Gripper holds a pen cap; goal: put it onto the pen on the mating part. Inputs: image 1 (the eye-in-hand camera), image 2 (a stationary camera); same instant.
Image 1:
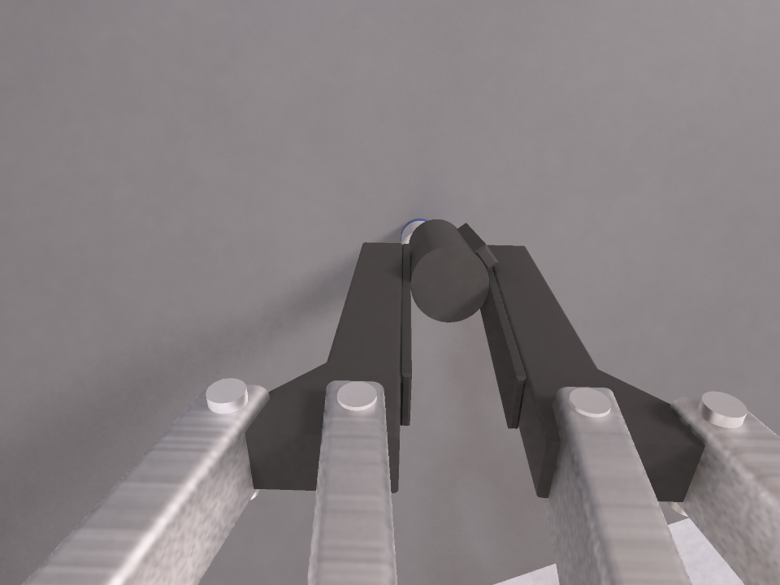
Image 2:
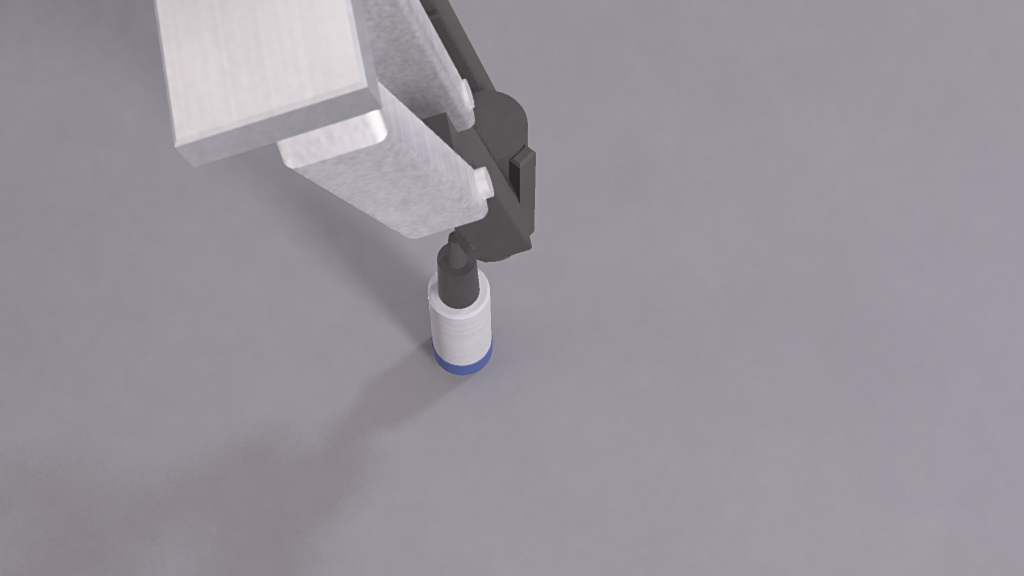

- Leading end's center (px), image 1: [436, 246]
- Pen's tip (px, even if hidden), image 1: [425, 268]
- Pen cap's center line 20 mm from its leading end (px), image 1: [441, 262]
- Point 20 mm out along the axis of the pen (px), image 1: [428, 287]
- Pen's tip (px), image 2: [455, 237]
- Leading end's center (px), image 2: [490, 230]
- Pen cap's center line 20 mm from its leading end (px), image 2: [489, 180]
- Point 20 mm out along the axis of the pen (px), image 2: [451, 188]
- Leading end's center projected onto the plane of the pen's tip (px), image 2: [490, 241]
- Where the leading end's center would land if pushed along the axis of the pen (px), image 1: [435, 243]
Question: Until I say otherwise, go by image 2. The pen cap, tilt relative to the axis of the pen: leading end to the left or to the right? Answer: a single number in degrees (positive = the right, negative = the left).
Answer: 0.0
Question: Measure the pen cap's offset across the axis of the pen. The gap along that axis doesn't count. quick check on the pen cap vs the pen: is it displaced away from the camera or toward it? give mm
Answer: toward the camera, 1 mm
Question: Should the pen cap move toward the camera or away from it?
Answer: away
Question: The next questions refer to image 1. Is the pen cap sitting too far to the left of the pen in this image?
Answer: No
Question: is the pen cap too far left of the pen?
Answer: no
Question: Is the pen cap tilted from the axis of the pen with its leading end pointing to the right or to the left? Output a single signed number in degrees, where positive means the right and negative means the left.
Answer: 0.0
